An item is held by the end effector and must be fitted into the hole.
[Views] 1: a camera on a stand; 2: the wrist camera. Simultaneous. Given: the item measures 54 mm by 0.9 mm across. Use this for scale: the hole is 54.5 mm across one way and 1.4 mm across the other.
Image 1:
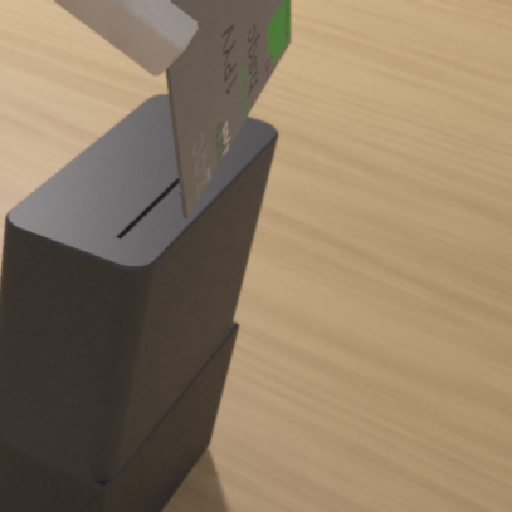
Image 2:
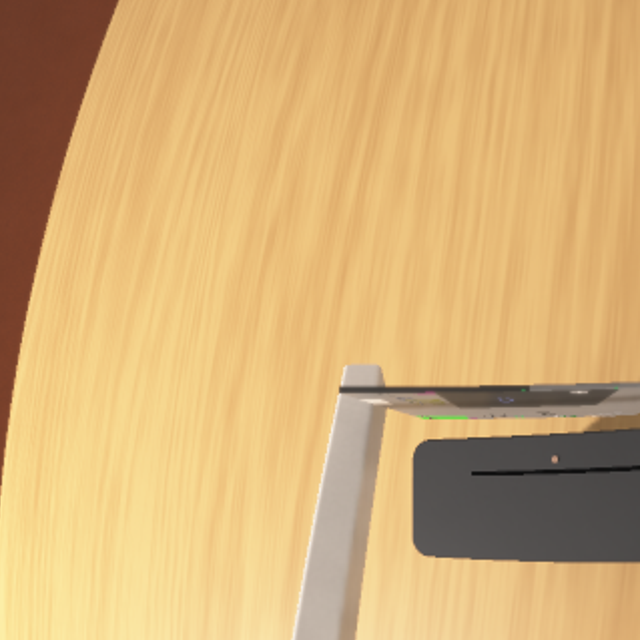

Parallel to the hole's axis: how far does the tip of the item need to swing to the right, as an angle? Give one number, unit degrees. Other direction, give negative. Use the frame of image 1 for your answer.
-11

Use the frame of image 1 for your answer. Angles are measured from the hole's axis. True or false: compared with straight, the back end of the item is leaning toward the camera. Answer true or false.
true

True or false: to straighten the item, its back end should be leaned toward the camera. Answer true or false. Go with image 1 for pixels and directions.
false

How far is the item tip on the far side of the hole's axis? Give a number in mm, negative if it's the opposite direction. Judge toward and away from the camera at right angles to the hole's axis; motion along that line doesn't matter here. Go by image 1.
-6

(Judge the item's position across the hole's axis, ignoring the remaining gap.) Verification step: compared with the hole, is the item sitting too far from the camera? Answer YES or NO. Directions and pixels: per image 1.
NO

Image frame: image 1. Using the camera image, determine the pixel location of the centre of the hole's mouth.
x=169, y=188

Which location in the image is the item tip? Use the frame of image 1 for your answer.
x=239, y=127

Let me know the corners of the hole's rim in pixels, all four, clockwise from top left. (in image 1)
x=117, y=235, x=210, y=146, x=215, y=147, x=122, y=237

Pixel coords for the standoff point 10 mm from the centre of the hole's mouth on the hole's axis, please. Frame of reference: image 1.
x=176, y=150

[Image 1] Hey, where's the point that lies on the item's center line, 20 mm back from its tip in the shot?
x=235, y=59

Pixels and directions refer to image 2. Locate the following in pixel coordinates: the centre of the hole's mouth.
x=555, y=471

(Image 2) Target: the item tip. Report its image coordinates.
x=529, y=416

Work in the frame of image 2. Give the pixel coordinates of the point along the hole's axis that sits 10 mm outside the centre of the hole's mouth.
x=541, y=470

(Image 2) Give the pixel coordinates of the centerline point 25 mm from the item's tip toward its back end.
x=529, y=411

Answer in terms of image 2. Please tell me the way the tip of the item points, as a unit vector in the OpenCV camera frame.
[0.04, 0.21, 0.98]

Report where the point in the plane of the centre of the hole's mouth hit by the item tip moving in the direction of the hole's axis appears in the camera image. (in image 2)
x=560, y=423

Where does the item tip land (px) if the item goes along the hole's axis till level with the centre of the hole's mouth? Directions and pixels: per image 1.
x=221, y=209
